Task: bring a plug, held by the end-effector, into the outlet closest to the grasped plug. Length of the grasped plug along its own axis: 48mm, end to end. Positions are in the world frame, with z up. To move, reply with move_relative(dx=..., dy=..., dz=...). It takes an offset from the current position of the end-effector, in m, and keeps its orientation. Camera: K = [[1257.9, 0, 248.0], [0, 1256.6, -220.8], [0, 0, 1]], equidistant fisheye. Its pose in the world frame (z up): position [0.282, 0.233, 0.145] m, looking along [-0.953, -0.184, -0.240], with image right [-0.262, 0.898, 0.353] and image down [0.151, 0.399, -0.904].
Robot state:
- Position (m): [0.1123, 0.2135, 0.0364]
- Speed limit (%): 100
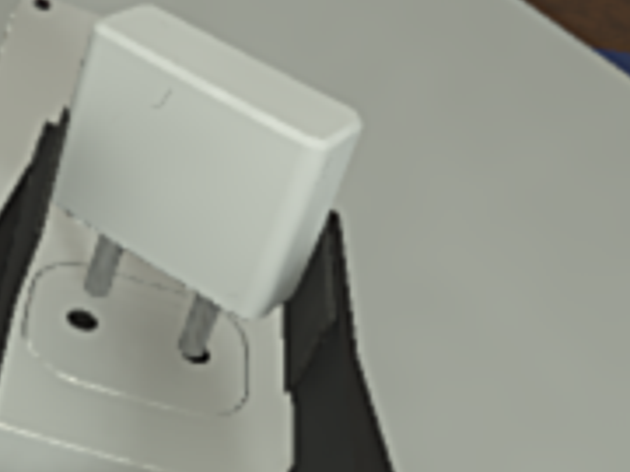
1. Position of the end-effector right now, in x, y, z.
[0.1123, 0.2135, 0.0364]
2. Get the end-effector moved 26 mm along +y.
move_relative(dx=0.0000, dy=0.0260, dz=0.0000)
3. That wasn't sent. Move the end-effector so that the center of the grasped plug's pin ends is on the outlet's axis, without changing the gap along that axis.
move_relative(dx=0.0028, dy=0.0009, dz=0.0000)
